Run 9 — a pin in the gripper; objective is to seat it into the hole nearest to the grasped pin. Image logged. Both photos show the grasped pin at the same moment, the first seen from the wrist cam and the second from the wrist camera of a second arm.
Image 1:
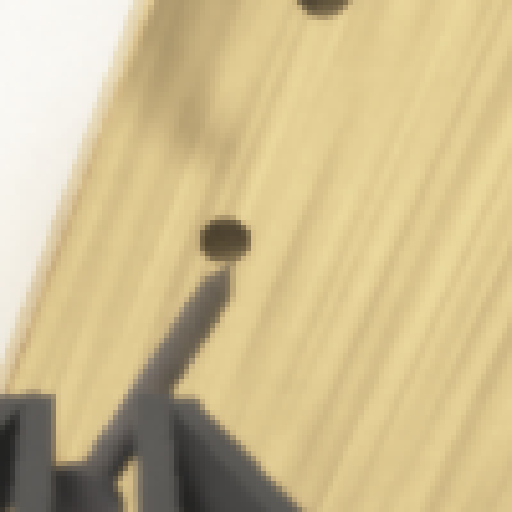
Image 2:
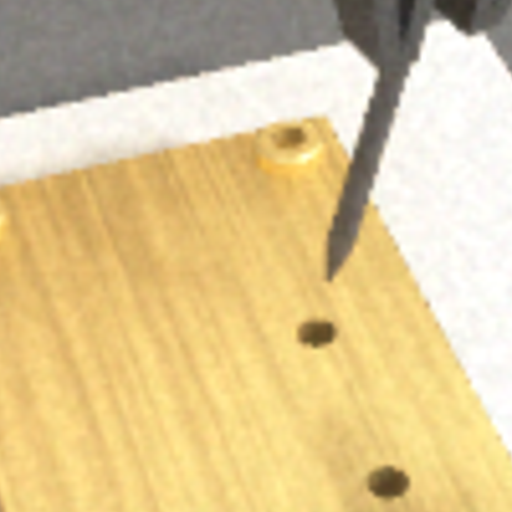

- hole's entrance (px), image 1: (225, 240)
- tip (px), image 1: (230, 266)
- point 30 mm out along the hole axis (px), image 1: (243, 492)
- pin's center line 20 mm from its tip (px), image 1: (135, 417)
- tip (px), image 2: (328, 282)
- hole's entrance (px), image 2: (316, 332)
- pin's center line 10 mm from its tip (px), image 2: (360, 179)
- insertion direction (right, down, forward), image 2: [0.06, 0.65, 0.76]
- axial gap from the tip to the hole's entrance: 7.2 mm
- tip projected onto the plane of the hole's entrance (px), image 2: (329, 345)
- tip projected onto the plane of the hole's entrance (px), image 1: (226, 214)

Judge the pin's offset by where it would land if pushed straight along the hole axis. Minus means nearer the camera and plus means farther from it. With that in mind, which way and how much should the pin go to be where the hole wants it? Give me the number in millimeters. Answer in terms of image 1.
+2.1 mm

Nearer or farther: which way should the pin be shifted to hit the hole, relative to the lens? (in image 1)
Farther

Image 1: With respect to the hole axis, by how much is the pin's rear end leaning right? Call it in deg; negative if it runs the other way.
-18

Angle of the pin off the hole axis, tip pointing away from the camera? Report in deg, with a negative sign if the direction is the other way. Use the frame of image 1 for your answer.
+3

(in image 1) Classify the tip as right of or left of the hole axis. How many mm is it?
0.3 mm right

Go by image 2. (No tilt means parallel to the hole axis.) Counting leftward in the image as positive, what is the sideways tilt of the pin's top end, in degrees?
-16°

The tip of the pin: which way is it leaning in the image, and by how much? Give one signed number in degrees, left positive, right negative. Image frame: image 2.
16°
